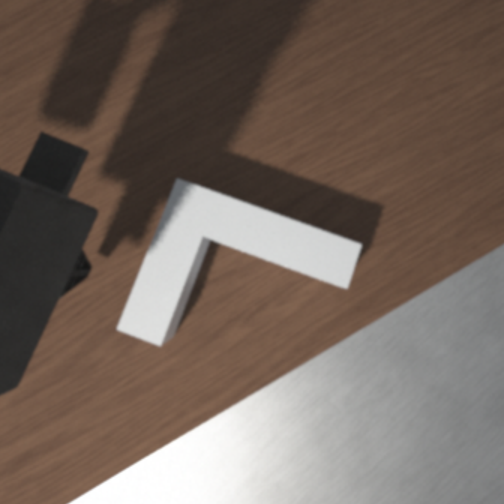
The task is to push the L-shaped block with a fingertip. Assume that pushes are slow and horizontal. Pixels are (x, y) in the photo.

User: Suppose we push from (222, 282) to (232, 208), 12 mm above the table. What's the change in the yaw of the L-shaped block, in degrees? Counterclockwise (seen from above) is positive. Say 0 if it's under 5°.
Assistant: 0
